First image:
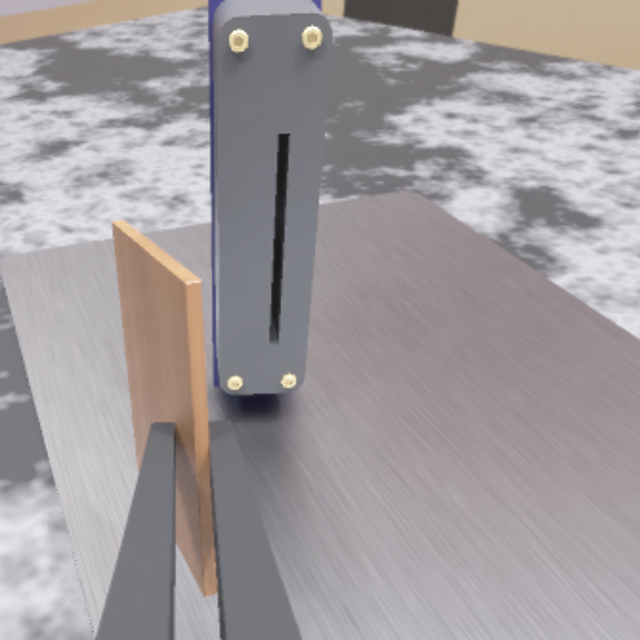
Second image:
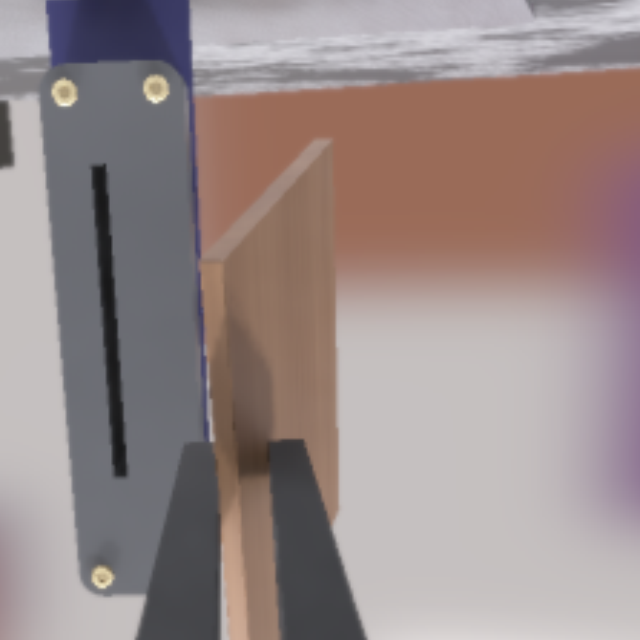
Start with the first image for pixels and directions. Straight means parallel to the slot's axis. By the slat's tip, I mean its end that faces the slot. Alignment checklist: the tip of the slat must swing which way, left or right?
right
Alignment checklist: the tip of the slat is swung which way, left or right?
left
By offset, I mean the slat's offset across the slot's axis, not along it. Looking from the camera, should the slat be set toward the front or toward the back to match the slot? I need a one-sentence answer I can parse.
It should be set toward the front.
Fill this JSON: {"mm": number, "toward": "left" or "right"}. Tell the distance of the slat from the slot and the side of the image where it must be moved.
{"mm": 43.7, "toward": "right"}
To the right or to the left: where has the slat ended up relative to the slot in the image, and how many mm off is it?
To the left, 43.7 mm
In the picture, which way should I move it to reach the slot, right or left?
right
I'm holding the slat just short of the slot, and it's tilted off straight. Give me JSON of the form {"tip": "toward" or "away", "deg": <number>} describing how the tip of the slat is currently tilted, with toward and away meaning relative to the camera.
{"tip": "away", "deg": 11}
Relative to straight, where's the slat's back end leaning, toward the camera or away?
It's leaning toward the camera.
